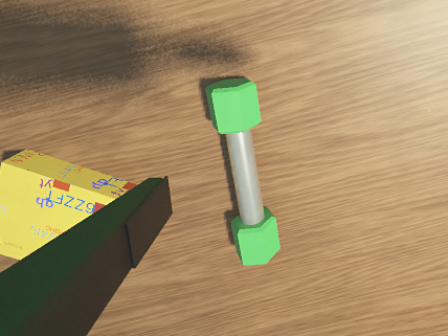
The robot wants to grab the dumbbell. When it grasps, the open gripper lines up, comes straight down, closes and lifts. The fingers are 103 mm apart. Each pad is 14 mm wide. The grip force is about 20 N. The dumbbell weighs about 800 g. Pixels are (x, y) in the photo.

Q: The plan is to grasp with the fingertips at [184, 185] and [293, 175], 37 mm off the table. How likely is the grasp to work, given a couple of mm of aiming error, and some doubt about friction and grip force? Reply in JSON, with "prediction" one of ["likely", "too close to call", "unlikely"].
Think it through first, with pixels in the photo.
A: Way in: clear.
Between the pads: nothing. They close 5 mm short of it.
Answer: {"prediction": "unlikely"}
